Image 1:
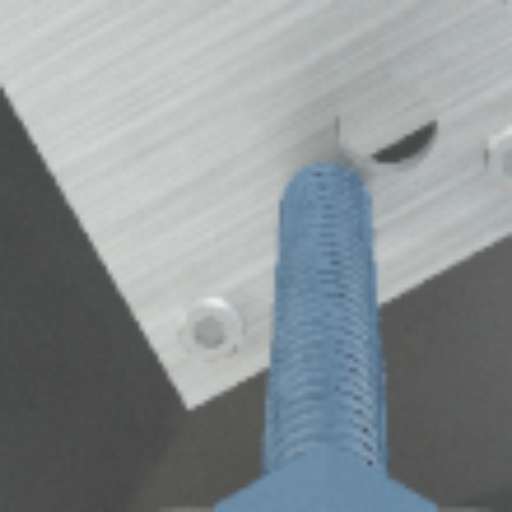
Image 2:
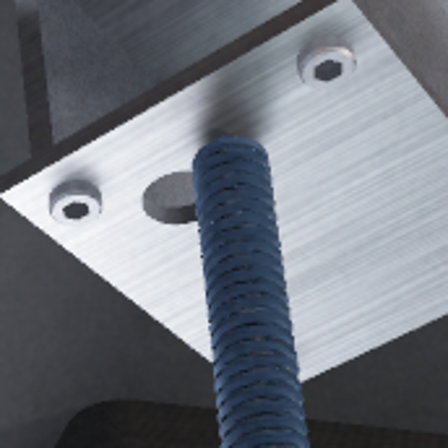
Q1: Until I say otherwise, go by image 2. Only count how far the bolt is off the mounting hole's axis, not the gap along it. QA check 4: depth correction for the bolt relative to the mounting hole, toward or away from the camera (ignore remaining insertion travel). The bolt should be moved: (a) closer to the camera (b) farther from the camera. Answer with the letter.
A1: b

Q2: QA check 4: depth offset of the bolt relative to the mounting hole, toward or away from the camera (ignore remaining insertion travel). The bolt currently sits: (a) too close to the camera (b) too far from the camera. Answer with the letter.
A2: a

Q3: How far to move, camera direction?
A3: 6.0 mm away from the camera.

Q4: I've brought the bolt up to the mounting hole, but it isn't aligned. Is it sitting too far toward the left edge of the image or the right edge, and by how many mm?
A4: The right edge, 5.5 mm

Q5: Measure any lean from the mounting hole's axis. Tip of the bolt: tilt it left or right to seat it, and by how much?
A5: Left by 3°

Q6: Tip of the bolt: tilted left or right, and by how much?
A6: Right by 3°
